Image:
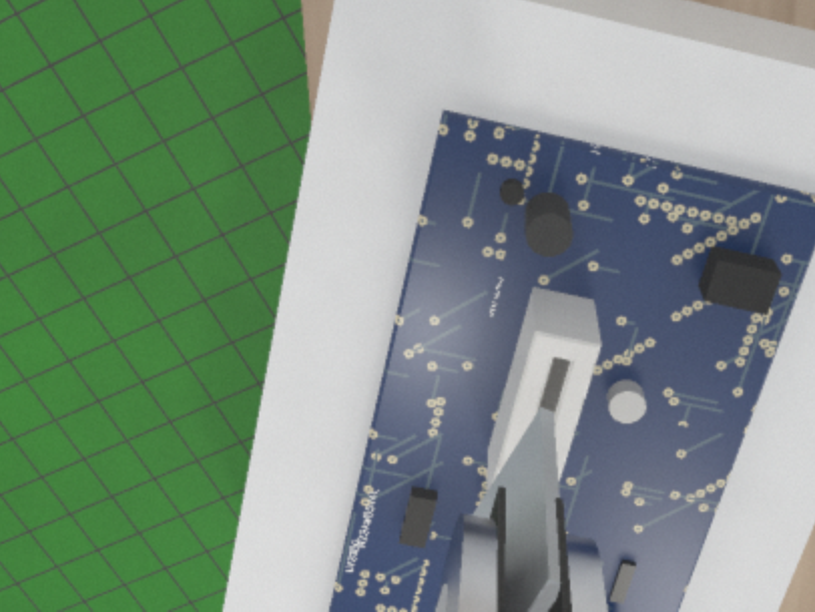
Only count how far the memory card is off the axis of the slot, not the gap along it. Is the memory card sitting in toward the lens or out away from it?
out

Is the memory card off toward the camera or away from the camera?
away from the camera

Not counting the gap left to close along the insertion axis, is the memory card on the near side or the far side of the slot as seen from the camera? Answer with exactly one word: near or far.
far

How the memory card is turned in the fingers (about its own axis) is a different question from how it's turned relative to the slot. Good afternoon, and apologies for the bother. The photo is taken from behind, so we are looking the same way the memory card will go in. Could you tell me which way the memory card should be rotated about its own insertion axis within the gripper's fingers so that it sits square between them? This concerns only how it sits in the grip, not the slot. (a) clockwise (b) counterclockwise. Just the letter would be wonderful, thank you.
b

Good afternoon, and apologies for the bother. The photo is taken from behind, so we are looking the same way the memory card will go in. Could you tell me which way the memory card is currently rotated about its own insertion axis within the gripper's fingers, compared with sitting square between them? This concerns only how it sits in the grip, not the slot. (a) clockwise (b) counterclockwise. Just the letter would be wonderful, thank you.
a

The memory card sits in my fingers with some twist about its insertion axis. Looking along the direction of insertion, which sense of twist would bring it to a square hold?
Counterclockwise

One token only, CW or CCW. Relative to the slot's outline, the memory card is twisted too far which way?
CW

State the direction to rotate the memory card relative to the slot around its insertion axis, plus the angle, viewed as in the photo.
counterclockwise, 14°

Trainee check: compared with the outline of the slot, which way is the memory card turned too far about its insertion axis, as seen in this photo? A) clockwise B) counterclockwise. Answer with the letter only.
A

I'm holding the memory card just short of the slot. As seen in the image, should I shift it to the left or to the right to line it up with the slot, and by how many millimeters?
To the right, 5.2 mm
